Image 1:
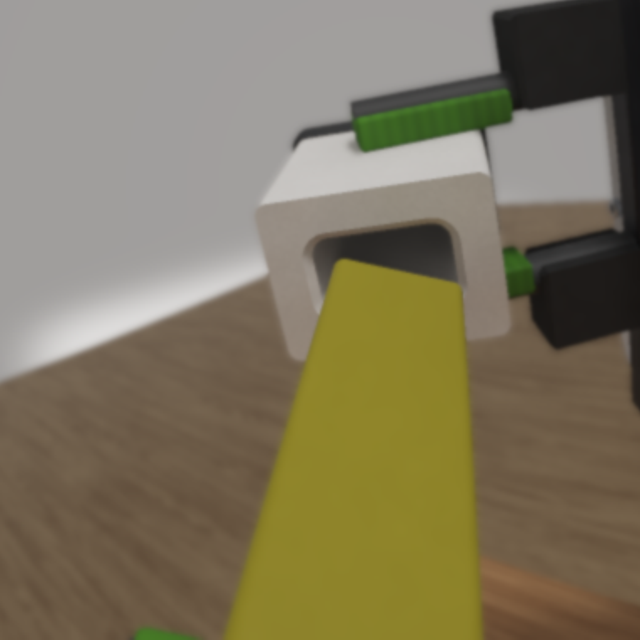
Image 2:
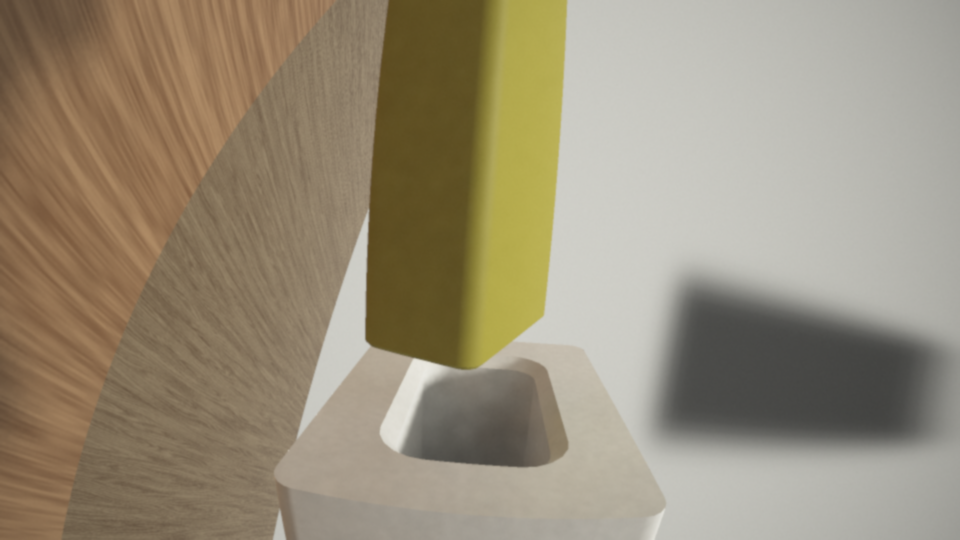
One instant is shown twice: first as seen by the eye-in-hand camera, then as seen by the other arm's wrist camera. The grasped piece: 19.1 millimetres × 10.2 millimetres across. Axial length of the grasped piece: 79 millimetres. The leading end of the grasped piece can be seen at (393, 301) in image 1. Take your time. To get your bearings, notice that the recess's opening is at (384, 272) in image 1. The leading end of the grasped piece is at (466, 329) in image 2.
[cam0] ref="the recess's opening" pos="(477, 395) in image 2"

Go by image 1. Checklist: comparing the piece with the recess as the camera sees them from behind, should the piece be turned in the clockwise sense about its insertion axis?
No
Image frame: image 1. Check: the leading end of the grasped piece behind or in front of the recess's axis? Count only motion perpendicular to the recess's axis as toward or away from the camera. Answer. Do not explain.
behind
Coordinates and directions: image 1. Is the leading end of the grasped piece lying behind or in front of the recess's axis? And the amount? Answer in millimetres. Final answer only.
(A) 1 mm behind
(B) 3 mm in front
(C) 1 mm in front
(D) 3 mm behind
A
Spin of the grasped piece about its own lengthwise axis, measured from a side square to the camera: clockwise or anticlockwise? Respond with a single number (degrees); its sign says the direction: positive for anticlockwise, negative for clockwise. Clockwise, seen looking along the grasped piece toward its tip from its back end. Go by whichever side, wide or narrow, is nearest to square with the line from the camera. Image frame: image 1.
-6.1
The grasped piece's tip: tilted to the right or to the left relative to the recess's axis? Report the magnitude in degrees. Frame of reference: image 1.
0.0°
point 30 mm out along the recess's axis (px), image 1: (369, 374)
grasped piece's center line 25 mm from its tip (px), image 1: (382, 394)
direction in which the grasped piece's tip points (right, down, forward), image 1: [0.06, -0.30, 0.95]
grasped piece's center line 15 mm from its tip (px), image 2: (478, 163)
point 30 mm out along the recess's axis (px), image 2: (501, 84)
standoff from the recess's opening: 7 mm
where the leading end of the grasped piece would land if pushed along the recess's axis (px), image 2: (461, 400)
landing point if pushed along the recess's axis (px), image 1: (395, 280)
